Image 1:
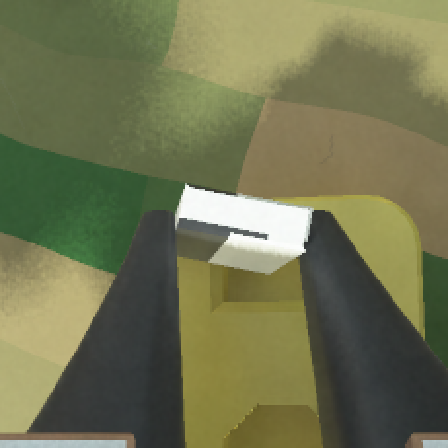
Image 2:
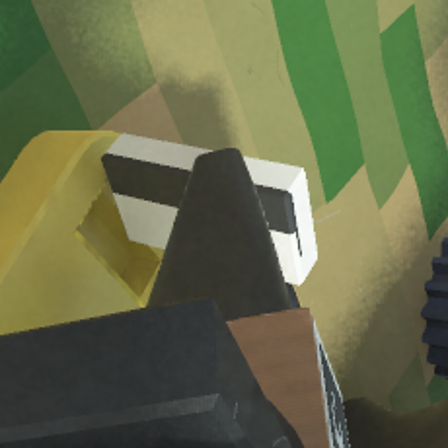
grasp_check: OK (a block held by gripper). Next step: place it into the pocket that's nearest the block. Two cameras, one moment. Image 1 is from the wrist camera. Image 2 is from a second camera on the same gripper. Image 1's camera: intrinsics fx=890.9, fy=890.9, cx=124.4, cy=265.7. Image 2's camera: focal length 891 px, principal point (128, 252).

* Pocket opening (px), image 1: (279, 276)
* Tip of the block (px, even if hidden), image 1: (221, 247)
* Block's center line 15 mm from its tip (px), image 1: (232, 233)
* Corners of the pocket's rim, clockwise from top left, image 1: (221, 254), (337, 251), (339, 299), (222, 301)
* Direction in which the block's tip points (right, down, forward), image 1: [0.00, 0.11, 0.99]
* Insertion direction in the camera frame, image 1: [0.22, 0.11, 0.97]
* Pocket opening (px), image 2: (129, 247)
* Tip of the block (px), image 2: (122, 187)
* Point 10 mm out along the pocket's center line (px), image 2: (178, 253)
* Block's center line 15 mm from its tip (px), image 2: (209, 207)
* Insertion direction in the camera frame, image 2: [-0.72, -0.10, 0.69]
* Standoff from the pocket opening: 1.9 mm
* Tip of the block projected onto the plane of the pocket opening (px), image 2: (113, 186)
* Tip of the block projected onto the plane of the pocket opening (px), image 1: (222, 248)

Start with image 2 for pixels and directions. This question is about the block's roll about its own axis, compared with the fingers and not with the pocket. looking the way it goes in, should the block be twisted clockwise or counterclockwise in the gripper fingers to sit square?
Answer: counterclockwise

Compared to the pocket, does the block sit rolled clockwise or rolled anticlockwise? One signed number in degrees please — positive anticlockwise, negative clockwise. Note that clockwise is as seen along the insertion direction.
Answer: -11

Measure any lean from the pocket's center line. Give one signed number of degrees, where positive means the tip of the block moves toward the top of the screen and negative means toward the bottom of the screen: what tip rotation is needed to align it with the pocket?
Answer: -7

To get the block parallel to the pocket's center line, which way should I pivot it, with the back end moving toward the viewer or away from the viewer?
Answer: Toward

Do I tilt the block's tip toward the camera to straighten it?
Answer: No.

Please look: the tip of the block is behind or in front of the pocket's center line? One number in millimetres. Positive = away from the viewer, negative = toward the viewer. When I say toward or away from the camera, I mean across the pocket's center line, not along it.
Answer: -4.8

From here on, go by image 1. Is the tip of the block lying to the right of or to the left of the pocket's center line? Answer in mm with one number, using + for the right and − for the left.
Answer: -9.0

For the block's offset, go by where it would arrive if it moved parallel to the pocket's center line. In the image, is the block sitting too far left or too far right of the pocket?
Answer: Left
